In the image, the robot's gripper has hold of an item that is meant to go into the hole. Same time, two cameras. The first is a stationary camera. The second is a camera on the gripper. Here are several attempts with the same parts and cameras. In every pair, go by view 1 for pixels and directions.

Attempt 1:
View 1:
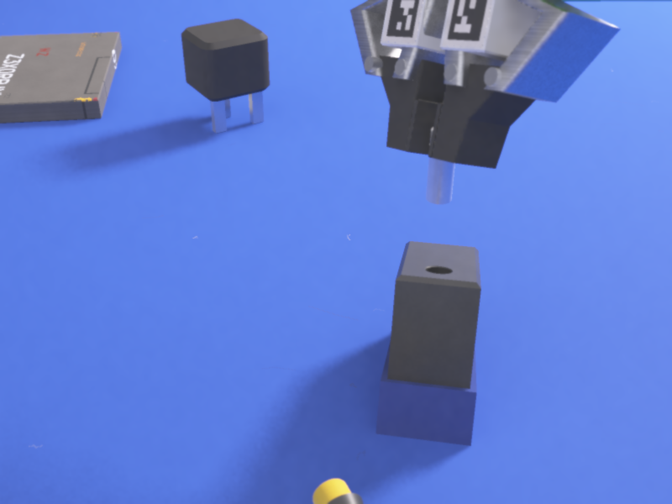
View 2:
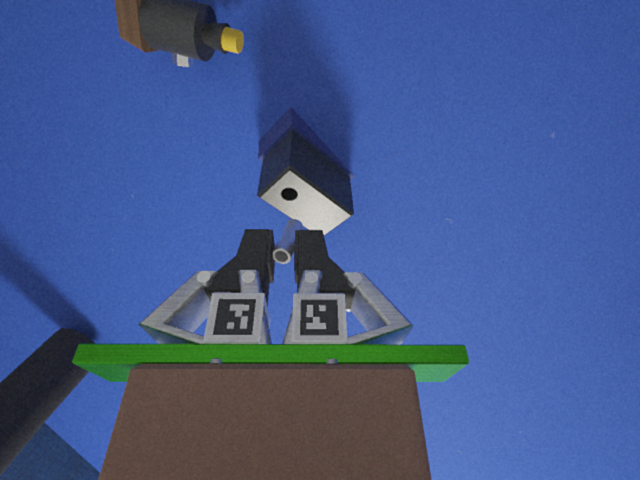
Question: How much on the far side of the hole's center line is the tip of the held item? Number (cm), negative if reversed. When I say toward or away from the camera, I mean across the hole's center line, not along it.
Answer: 0.3
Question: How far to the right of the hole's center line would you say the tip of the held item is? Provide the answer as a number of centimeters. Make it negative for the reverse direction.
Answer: -0.2
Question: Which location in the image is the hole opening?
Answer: (438, 269)

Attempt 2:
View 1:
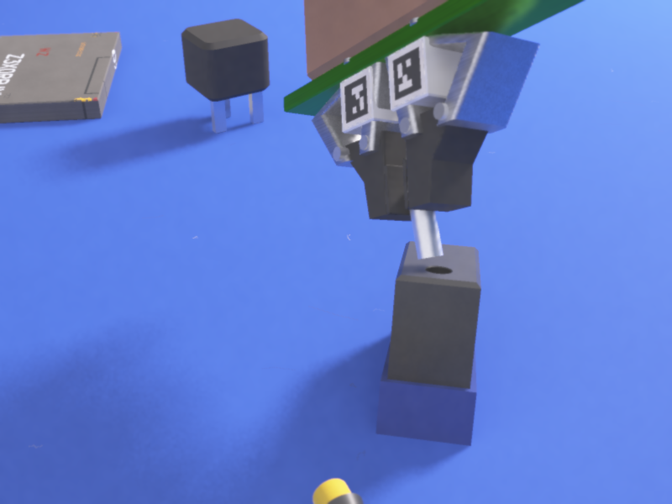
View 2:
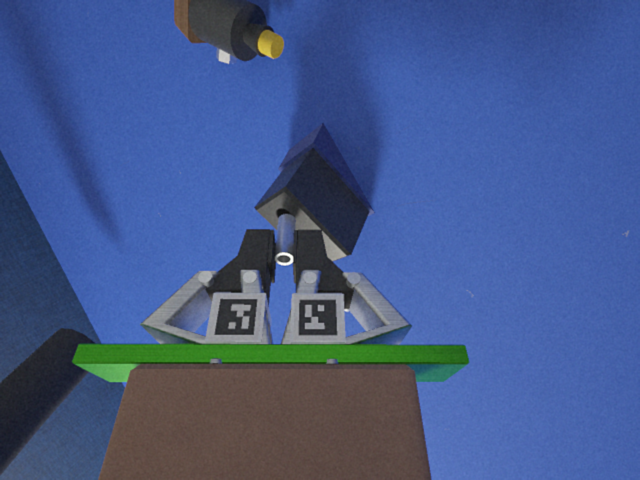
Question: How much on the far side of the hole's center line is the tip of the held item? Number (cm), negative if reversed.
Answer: 0.2
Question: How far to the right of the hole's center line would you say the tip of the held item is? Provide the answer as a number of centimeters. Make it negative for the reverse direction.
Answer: -0.3
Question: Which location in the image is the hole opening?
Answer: (438, 269)

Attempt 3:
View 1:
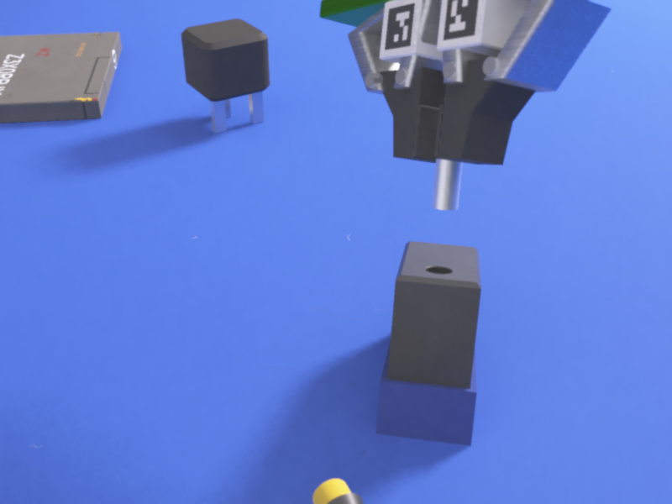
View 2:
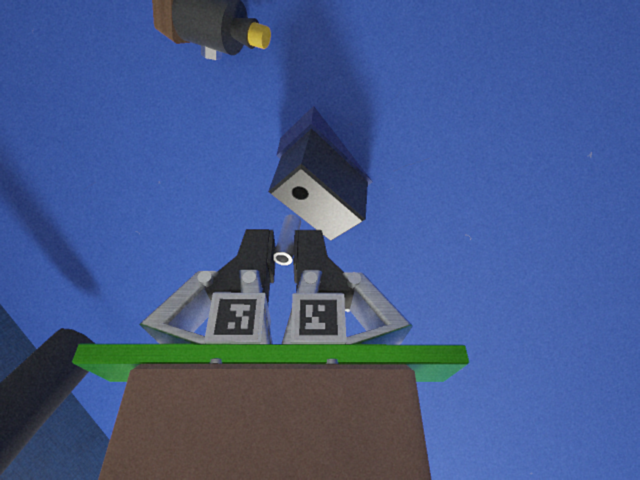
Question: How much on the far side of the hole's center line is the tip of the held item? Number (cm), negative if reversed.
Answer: 0.0
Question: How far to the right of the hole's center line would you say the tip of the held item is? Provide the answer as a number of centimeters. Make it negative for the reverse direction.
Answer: 0.0
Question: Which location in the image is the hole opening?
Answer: (438, 269)
